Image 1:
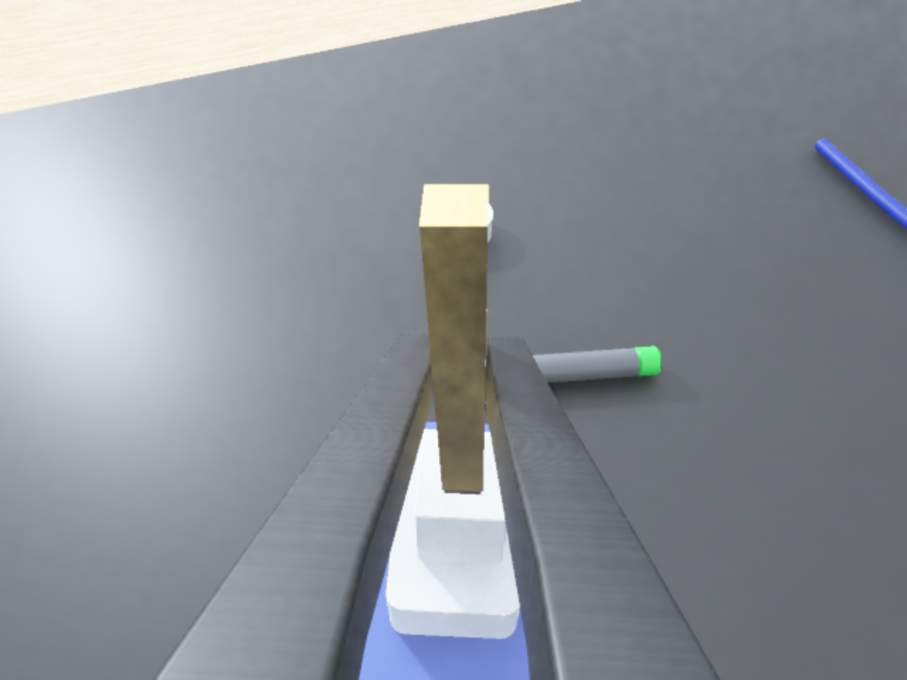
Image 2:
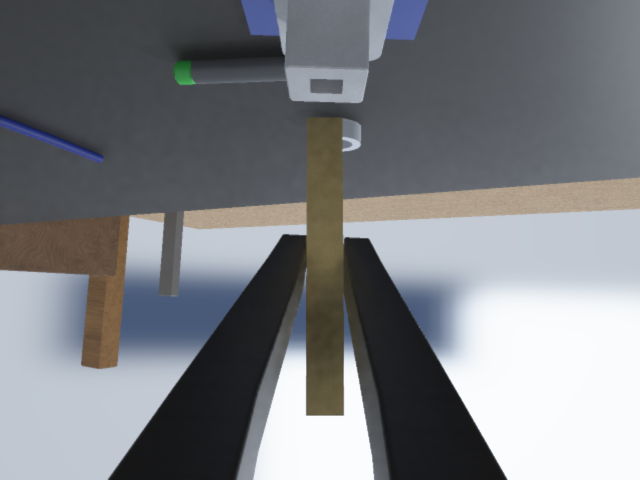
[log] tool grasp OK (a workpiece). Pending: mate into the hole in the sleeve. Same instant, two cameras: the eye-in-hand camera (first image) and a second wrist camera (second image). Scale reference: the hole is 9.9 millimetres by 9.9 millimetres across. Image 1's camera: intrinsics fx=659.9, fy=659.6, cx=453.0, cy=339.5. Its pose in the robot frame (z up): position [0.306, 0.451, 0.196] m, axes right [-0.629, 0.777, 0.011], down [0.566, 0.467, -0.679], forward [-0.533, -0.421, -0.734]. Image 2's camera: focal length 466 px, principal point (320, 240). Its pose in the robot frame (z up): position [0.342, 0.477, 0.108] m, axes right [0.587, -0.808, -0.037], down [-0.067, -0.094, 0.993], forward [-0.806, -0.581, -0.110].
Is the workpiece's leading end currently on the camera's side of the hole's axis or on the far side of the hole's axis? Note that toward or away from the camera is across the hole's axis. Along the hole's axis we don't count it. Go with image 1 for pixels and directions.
camera's side

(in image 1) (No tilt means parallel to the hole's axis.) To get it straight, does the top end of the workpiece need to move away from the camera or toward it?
Away

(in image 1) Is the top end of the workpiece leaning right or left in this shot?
Left.

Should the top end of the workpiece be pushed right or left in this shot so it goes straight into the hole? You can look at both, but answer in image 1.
Right.
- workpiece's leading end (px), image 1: (463, 472)
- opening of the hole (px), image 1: (463, 477)
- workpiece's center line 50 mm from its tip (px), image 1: (458, 331)
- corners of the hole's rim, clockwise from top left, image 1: (445, 460), (482, 461), (482, 495), (443, 493)
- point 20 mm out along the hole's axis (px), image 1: (465, 432)
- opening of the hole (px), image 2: (326, 86)
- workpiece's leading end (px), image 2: (324, 124)
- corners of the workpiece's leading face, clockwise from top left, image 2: (307, 117), (342, 117), (341, 130), (308, 130)
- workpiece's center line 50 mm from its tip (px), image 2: (324, 303)
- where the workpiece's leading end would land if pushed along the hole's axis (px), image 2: (326, 75)
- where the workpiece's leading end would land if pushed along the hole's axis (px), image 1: (462, 503)
